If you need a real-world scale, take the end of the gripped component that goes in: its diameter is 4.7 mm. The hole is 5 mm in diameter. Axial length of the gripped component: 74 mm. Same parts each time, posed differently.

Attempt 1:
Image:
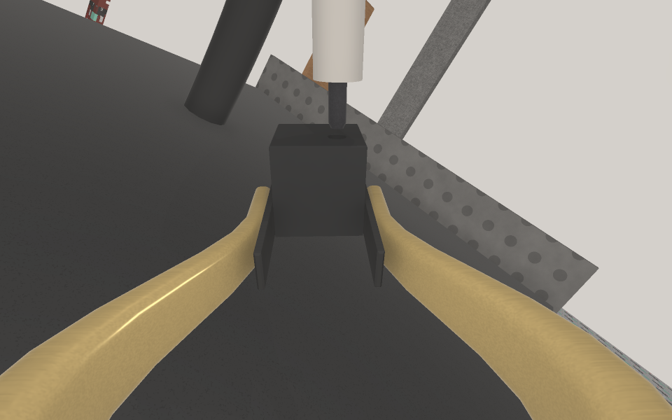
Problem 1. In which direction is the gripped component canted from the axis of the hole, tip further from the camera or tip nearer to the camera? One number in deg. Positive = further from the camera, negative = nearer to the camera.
0
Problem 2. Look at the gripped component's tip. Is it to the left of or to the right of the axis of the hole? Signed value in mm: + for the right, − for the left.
0

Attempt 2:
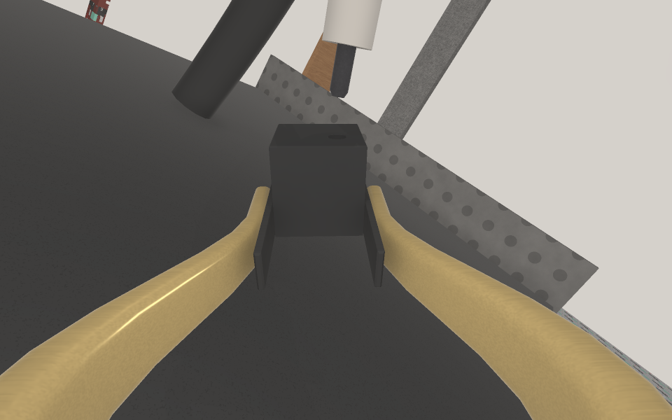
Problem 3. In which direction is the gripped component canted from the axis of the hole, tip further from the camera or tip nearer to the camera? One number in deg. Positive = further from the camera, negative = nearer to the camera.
-4
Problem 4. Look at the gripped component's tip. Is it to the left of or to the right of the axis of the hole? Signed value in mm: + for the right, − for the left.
0

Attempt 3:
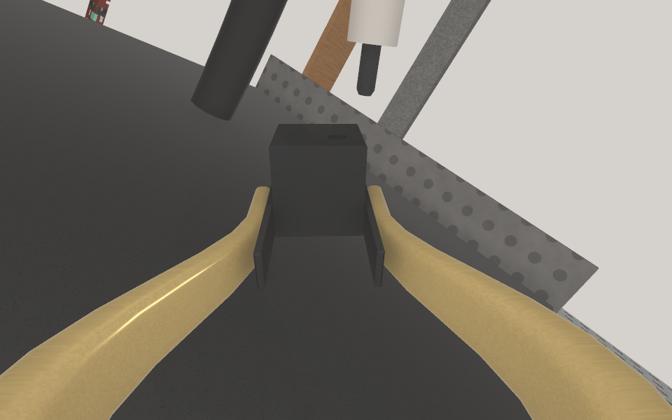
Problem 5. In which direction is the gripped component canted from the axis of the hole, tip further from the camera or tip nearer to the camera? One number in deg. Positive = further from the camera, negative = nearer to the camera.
0
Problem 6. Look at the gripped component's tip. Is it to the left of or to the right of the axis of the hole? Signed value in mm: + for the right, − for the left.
7

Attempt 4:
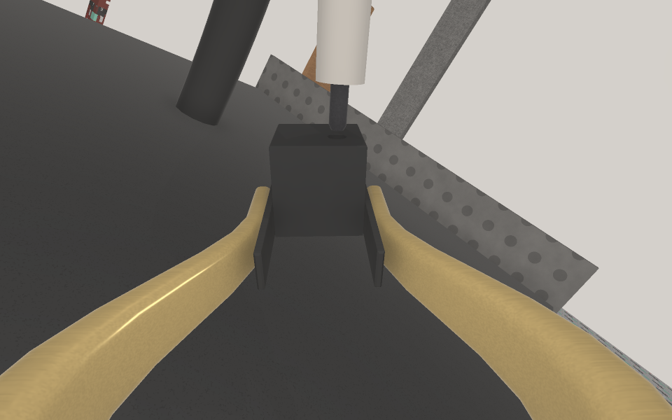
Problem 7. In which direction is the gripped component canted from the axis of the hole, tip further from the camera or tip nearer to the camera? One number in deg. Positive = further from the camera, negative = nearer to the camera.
-1
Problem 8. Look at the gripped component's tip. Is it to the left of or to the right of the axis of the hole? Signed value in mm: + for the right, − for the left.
0

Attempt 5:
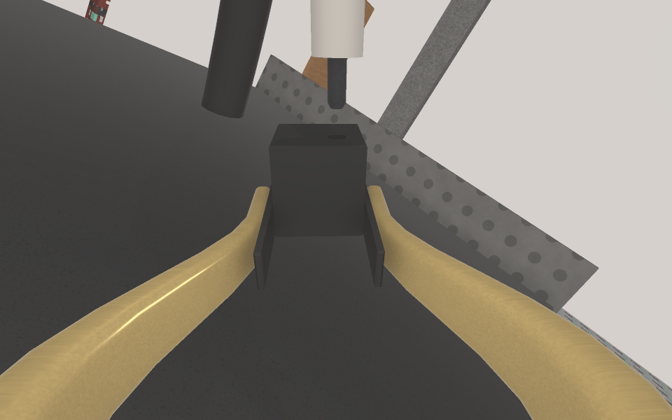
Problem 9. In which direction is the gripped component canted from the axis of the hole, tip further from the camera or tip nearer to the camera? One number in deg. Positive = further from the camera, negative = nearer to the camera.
0
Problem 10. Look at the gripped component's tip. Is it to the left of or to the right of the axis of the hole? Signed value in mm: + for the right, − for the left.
0

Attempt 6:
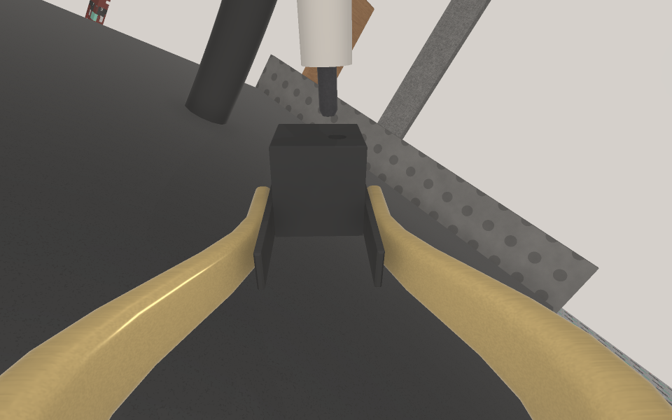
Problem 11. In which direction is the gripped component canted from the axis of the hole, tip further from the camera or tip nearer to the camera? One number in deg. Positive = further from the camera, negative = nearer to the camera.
1
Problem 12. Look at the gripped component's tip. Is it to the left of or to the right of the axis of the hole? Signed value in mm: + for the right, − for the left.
-2

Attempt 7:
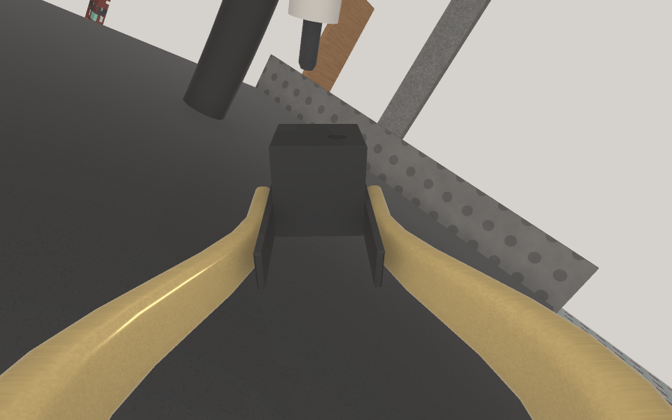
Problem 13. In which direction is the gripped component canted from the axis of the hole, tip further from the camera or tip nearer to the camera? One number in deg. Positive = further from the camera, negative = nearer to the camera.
8
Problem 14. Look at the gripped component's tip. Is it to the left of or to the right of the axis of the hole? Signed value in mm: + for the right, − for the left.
-8

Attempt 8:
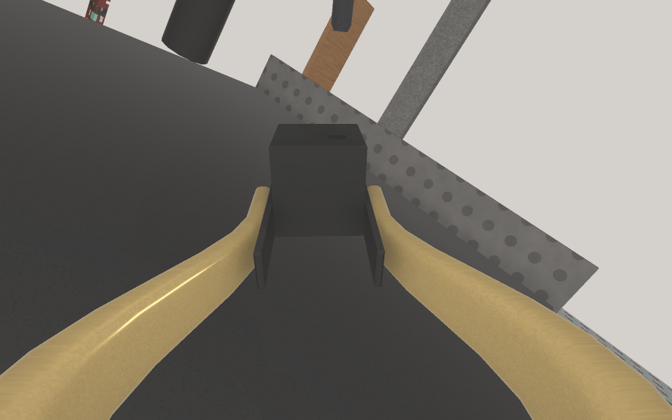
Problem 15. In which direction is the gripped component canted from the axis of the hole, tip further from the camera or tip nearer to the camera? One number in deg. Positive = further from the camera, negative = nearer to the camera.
-2
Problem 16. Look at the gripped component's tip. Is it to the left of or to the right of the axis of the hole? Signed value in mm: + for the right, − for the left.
1
